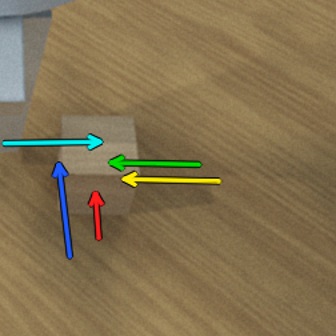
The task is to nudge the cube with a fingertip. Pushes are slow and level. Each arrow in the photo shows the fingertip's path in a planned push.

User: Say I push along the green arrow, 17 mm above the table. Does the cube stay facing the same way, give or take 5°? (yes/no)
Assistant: yes
